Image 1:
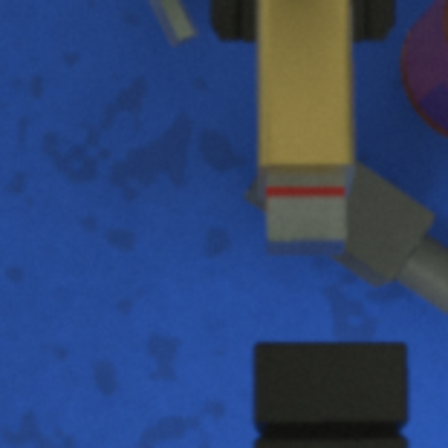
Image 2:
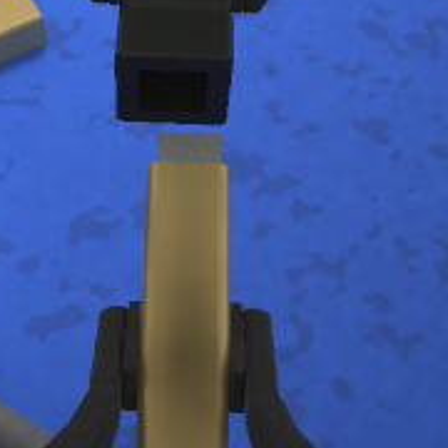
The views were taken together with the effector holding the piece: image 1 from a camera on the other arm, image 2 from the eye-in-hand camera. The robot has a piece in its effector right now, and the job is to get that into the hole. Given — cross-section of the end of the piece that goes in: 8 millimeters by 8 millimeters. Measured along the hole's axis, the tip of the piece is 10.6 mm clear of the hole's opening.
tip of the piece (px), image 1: (305, 248)
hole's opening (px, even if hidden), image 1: (329, 351)
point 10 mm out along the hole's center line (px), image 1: (328, 257)
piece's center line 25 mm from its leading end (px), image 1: (302, 23)
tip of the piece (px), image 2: (188, 150)
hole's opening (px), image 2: (172, 91)
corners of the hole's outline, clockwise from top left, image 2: (138, 69), (208, 72), (204, 113), (138, 110)
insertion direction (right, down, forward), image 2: [0.04, -0.81, 0.59]
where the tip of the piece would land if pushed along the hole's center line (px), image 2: (190, 84)
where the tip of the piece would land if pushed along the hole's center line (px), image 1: (306, 349)
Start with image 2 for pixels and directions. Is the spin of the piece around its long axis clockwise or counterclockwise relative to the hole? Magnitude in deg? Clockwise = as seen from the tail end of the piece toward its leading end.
counterclockwise, 2 degrees
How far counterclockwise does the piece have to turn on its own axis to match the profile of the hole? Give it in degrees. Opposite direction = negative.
-2
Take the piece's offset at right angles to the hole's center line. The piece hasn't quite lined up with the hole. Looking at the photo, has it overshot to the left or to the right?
It has overshot to the right.
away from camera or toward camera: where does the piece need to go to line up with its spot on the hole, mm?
away from camera, 1.8 mm
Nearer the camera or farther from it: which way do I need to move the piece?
Farther from it.
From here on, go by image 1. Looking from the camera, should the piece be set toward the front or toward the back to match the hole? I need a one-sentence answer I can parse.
It should be set toward the back.
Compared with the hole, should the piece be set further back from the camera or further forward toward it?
Further back
